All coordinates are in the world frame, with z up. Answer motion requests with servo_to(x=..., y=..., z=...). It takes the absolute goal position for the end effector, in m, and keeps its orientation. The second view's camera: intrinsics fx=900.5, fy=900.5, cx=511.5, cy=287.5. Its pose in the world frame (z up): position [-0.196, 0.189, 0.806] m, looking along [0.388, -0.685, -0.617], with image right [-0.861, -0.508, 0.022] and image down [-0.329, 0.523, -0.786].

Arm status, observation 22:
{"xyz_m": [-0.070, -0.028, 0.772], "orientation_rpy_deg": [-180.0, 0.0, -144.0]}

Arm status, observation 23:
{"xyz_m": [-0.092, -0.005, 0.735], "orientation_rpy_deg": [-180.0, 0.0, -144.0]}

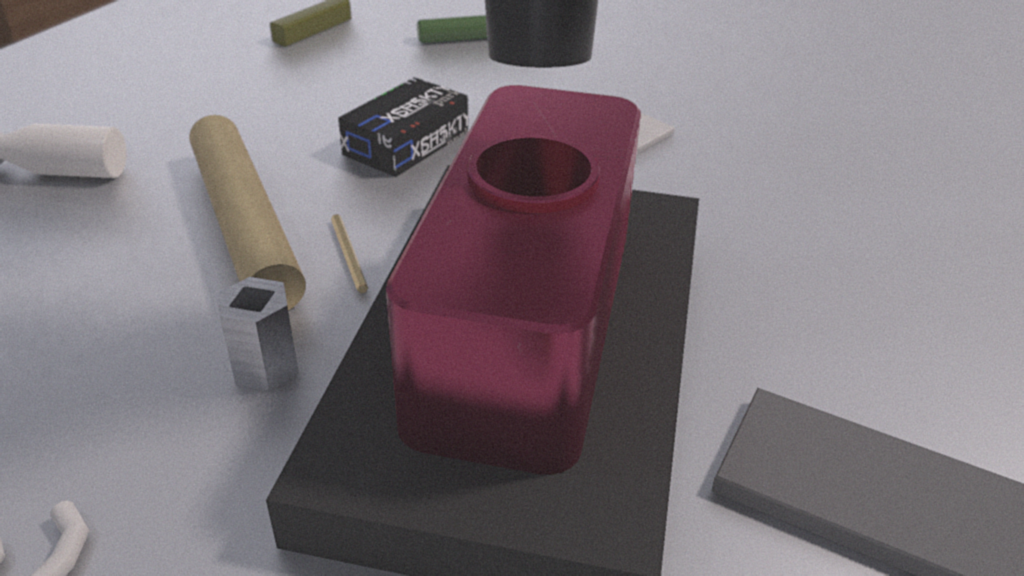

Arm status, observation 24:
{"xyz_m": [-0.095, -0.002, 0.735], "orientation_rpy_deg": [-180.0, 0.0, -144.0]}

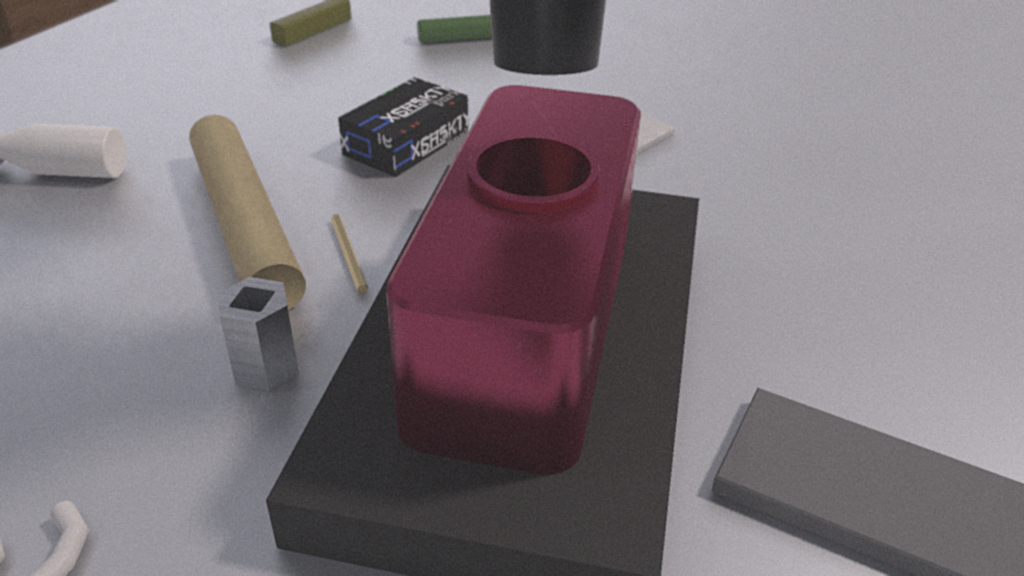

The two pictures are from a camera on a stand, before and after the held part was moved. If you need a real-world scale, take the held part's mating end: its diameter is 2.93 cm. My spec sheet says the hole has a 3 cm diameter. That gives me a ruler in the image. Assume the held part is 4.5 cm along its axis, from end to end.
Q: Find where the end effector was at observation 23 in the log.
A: [-0.092, -0.005, 0.735]
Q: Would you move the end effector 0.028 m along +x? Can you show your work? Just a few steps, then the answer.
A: Now at [-0.095, -0.002, 0.735]
Move by [0.028, 0.000, 0.000]
x: -0.095 + 0.028 = -0.067
y: -0.002 + 0.000 = -0.002
z: 0.735 + 0.000 = 0.735
Answer: servo_to(x=-0.067, y=-0.002, z=0.735)
